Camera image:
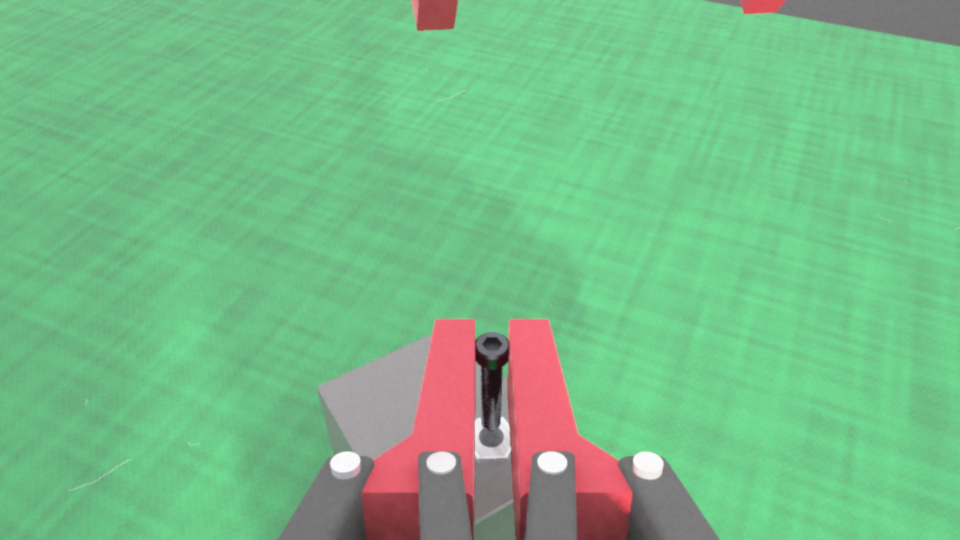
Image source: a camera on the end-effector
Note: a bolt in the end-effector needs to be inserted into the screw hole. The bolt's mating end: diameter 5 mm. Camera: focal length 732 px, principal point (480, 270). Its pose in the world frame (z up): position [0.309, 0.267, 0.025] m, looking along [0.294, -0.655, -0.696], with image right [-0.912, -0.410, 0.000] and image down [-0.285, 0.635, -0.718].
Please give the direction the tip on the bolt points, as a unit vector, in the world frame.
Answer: [0.00, 0.00, -1.00]
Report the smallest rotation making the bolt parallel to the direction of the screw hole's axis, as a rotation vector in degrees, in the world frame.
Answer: [0, 0, 0]
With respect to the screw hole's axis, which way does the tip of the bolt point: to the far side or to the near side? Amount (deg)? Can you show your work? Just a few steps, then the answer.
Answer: Tip at (490, 422)
20 mm back along its center line: (491, 371)
If it were straight, that would be at (491, 371)
The difference has a component of 0.0 px to the near side
At about 3.56 px/mm, that's 0.0 / 3.56 = 0.0 mm
Its top leans asin(0.0 / 20) = 0° that way
Answer: 0 degrees
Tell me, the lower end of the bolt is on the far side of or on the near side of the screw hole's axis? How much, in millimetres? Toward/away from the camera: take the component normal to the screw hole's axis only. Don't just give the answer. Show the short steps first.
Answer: Tip at (490, 422), screw hole at (491, 436)
Gap along the axis ≈ 1.9 mm
Pushed straight in, it lands at (490, 427)
Its miss has a component of 9.2 px to the far side
Scale that way ≈ 3.52 px/mm
Offset = 9.2 / 3.52 = 2.6 mm
Answer: Far side, 2.6 mm
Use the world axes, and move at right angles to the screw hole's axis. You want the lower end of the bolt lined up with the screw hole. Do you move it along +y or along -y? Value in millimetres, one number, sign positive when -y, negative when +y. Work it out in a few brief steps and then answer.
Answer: Move right ≈ 0.2 mm, along [-0.92, -0.39, 0.00]
Move to the far side ≈ -2.6 mm, along [0.39, -0.92, 0.00]
y: 0.2 × -0.39 + -2.6 × -0.92 = 2.3 mm
Answer: -2.3
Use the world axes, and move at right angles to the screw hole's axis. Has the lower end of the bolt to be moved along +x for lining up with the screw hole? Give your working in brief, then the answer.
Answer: Move right ≈ 0.2 mm, along [-0.92, -0.39, 0.00]
Move to the far side ≈ -2.6 mm, along [0.39, -0.92, 0.00]
x: 0.2 × -0.92 + -2.6 × 0.39 = -1.2 mm
Answer: No
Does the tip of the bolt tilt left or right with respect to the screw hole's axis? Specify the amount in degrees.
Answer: 0 degrees
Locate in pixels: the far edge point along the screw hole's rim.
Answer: (491, 425)
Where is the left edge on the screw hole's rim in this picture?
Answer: (478, 436)
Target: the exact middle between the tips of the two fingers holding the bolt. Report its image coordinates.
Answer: (491, 358)
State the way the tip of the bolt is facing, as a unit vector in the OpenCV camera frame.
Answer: [0.00, 0.72, 0.70]
